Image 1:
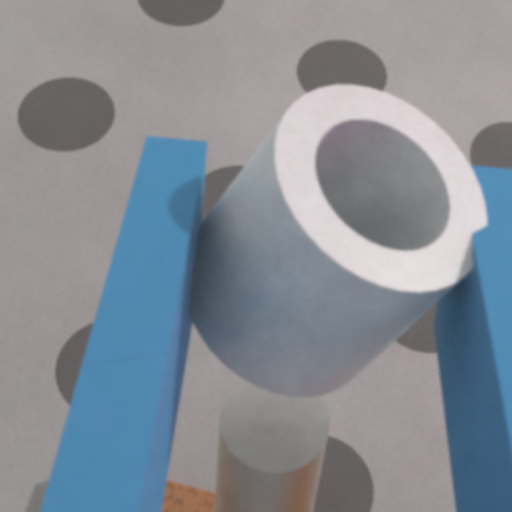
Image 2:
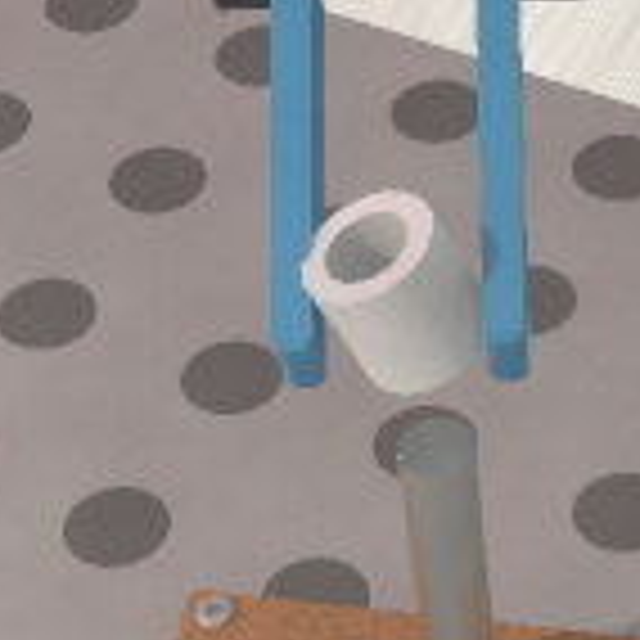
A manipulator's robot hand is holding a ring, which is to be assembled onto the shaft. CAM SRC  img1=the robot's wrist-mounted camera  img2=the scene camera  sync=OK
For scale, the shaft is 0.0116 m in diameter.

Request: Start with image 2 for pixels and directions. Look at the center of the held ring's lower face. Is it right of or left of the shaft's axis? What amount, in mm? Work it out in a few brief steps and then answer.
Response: Leading end at [430, 338], shaft at [436, 447]
Gap along the axis ≈ 23.3 mm
Pushed straight on, it lands at [442, 450]
Its miss has a component of 6.0 px right
Scale that way ≈ 6.85 px/mm
Offset = 6.0 / 6.85 = 0.9 mm
Final answer: right, 0.9 mm
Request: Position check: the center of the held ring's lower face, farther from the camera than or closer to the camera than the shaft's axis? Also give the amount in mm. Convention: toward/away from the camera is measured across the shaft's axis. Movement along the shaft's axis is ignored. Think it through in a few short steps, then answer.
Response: Image 2: leading end at [430, 338], shaft at [436, 447]
Image 1: leading end at [280, 296], shaft at [275, 420]
Let g be the gap along the axis, d the offset away from image 2's camera, and s the offset to the right in image 2
s ≈ 0.9 mm
In image 2 it looks 15.3 mm out along the axis: 0.68 g + 0.73 d = 15.3
In image 1 it looks 11.0 mm out along the axis: 0.45 g - 0.88 d - 0.13 s = 11.0
Solving: g = 23.3 mm, d = -0.7 mm
Final answer: closer, 0.7 mm
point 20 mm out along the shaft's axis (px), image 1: [287, 322]
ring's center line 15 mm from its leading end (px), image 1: [355, 213]
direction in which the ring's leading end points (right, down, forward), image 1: [-0.45, 0.60, 0.66]
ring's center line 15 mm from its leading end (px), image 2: [382, 270]
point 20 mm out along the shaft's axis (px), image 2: [425, 351]
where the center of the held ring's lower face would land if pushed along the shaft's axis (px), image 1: [266, 413]
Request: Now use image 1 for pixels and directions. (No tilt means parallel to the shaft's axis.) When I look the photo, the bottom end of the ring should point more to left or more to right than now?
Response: right
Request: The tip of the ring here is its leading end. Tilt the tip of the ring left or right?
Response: Right
